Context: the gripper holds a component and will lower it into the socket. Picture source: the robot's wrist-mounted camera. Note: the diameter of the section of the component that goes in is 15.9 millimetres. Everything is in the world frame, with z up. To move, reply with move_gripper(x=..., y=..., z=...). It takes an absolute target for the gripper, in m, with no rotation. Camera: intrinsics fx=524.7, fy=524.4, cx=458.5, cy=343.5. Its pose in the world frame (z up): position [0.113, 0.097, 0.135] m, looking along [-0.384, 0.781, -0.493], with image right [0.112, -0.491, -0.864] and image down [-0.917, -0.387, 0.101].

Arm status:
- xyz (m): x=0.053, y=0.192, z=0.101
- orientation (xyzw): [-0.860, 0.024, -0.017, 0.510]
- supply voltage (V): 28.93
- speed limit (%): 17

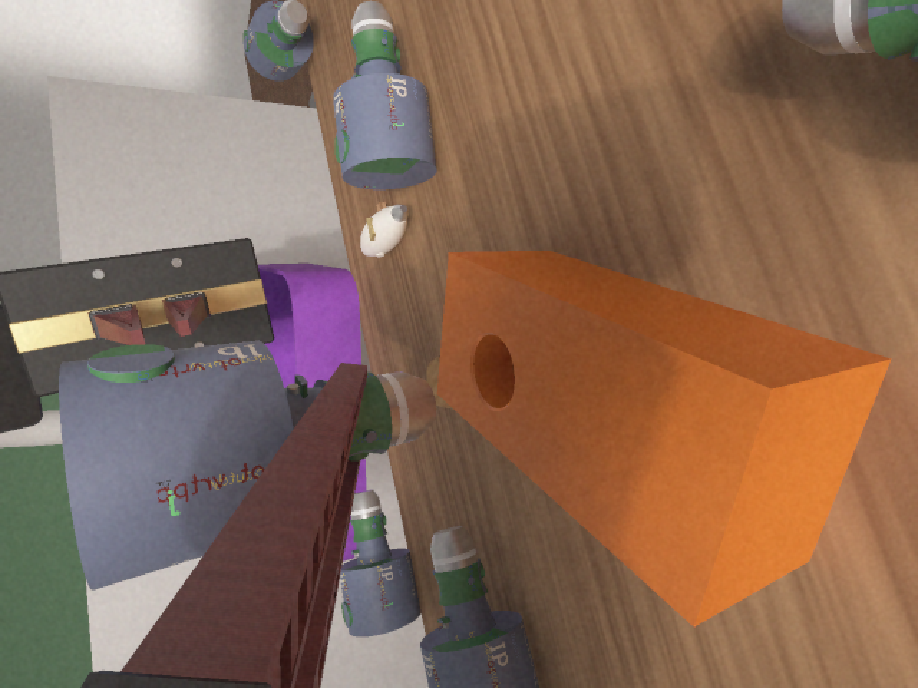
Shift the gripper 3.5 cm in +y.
move_gripper(x=0.053, y=0.227, z=0.101)
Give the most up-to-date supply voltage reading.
28.93 V
